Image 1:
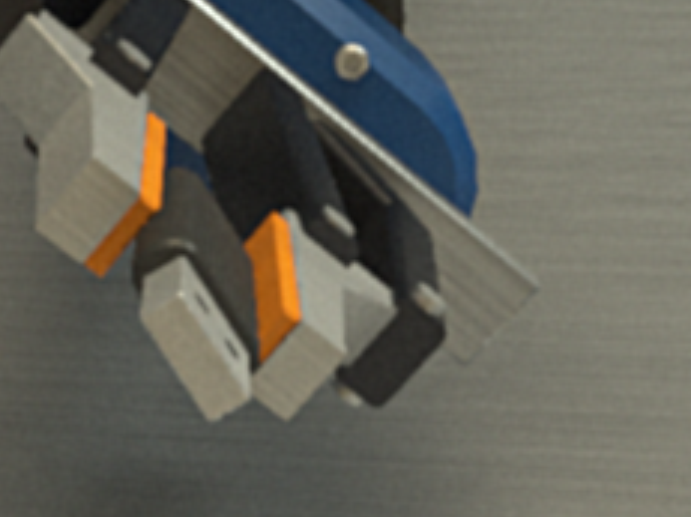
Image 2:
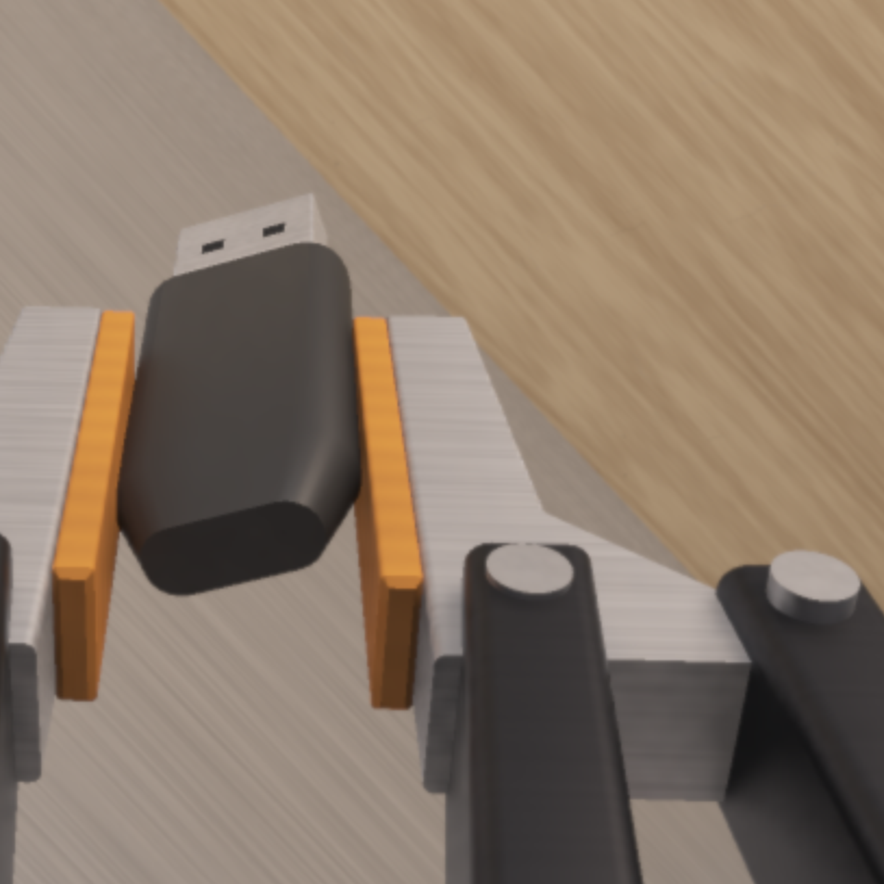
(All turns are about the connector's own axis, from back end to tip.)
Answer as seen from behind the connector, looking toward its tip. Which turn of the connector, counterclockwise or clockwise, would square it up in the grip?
clockwise
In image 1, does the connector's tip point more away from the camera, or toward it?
toward
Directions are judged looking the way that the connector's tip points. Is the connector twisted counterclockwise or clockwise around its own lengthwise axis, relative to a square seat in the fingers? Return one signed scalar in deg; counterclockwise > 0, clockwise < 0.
19
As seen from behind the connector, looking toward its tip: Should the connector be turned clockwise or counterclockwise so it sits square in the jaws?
clockwise
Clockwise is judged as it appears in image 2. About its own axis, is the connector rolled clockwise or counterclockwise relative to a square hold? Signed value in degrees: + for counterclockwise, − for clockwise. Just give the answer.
19
